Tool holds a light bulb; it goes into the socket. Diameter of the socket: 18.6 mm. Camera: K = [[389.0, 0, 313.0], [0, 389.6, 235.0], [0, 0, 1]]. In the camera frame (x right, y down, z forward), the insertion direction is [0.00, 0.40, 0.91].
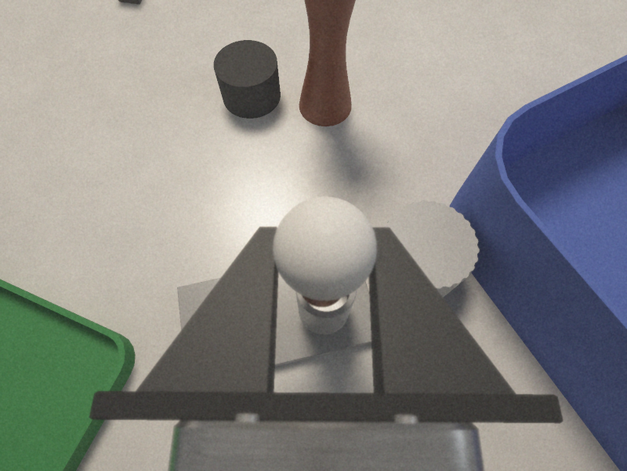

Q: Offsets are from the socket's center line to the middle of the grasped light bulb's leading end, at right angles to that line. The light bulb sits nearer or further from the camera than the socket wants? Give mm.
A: Nearer, 2 mm.
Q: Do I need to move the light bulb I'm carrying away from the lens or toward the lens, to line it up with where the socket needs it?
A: I need to move it away from the lens.
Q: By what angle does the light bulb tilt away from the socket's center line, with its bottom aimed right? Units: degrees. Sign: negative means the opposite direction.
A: 0
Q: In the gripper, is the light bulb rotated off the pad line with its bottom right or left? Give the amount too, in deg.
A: 0°
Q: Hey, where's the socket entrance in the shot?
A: (326,286)
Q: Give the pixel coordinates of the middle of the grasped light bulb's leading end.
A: (321,285)
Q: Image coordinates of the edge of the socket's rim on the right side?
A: (350,289)
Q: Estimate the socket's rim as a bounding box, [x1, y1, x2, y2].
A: [301, 263, 350, 311]
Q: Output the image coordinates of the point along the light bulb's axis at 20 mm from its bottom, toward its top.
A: (323,266)
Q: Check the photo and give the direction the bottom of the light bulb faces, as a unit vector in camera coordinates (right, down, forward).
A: [0.00, 0.41, 0.91]
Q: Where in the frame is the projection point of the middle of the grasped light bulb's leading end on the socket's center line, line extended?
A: (326,280)
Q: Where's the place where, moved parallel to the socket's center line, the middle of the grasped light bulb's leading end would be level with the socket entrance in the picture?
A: (321,291)
